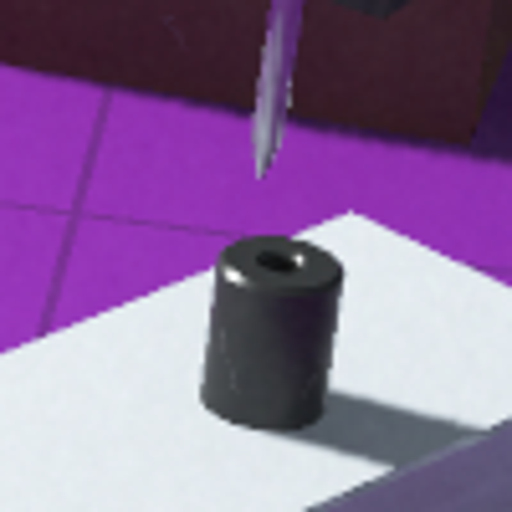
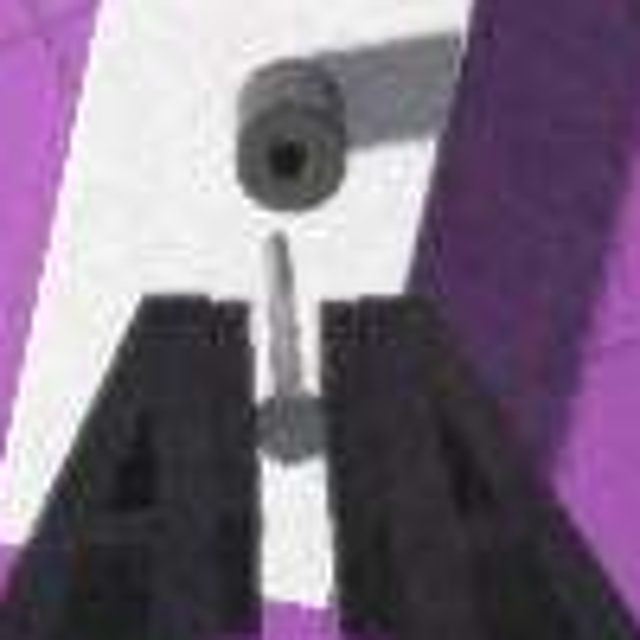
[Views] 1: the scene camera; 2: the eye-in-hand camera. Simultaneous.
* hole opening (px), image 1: (281, 261)
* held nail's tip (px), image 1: (260, 178)
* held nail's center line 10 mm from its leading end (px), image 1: (282, 34)
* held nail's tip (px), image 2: (275, 230)
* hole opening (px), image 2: (290, 161)
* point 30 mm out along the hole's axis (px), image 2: (296, 357)
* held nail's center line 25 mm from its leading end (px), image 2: (290, 414)
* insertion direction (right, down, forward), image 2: [0.03, -0.17, 0.98]
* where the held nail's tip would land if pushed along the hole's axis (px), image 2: (274, 193)
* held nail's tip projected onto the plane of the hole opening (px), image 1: (248, 268)
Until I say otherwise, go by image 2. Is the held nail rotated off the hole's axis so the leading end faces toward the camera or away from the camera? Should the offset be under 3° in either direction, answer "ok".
ok
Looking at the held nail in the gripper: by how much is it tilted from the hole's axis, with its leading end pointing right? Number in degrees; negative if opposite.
-2
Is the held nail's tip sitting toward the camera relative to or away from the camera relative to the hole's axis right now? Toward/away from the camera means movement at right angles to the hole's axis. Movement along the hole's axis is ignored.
away
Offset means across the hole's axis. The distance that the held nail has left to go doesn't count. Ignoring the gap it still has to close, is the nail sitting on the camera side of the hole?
No
